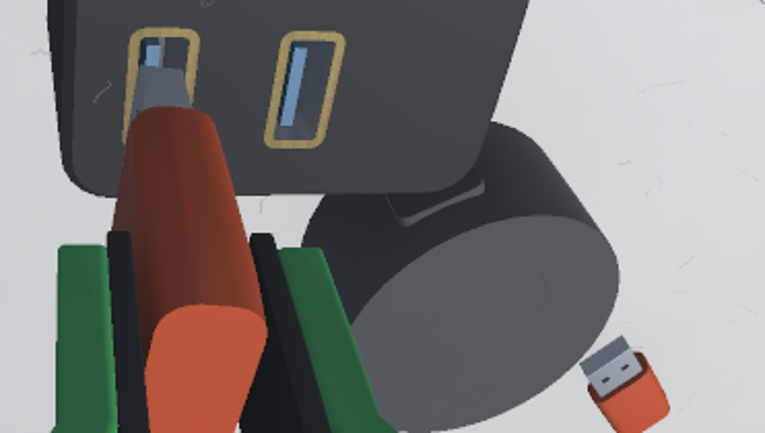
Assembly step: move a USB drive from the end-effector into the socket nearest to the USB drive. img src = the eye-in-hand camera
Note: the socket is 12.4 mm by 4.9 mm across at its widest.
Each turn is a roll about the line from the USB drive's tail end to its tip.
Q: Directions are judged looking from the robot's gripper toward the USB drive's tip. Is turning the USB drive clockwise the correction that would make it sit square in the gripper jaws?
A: No
